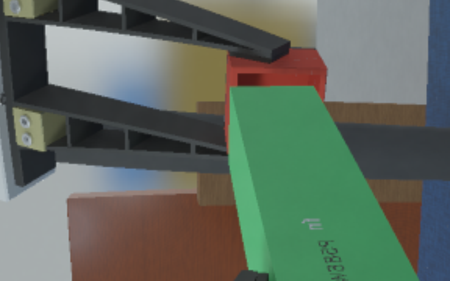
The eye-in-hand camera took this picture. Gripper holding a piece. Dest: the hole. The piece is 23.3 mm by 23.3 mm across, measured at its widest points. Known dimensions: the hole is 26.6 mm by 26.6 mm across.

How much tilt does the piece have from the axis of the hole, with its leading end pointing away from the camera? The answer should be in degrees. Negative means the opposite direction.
0

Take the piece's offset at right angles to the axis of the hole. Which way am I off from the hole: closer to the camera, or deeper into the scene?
Closer to the camera.

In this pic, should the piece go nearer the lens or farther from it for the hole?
Farther

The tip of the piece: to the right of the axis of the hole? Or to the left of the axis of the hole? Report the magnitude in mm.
3 mm left

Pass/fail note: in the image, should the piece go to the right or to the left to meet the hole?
To the right
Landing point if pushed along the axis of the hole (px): [260, 90]
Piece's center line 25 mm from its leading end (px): [283, 162]
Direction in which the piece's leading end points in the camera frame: [-0.18, -0.59, 0.79]
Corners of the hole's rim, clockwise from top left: [237, 73], [320, 75], [313, 149], [234, 148]
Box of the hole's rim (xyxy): [234, 73, 320, 149]

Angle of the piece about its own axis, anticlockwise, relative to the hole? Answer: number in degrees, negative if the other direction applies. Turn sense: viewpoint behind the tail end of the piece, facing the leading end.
1
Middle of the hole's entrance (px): [276, 112]
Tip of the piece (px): [270, 124]
